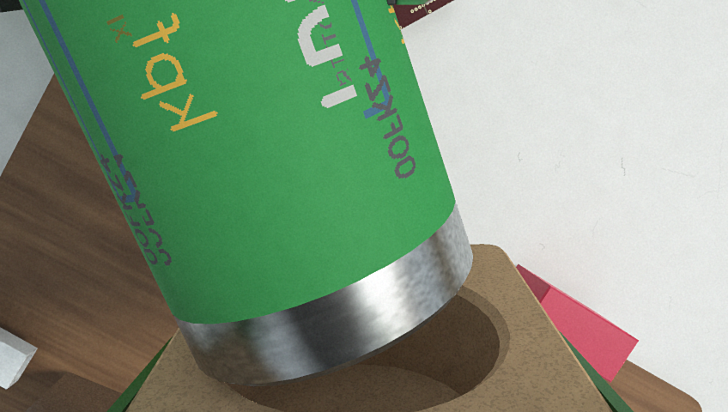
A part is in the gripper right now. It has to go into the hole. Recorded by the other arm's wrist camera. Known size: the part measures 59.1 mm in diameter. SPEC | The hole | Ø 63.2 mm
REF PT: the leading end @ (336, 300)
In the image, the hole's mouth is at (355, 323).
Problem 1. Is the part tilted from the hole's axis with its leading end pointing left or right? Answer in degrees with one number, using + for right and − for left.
19

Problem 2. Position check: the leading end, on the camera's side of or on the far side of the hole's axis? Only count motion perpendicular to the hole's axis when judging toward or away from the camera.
camera's side

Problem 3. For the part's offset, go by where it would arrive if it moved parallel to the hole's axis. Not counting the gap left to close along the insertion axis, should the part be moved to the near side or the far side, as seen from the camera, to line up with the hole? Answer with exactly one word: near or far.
far

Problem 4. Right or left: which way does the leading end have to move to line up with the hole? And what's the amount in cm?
right, 0.40 cm

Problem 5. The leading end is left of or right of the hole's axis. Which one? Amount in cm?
left, 0.40 cm

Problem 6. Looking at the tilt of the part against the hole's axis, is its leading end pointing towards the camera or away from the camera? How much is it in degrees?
towards, 2°
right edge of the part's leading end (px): (462, 256)
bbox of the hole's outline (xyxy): [211, 269, 499, 410]
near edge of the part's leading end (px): (333, 372)
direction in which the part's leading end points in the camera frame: [0.34, 0.91, 0.25]
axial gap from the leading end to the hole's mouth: 0.93 cm
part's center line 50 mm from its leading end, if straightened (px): (328, 49)
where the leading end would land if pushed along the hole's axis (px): (337, 340)
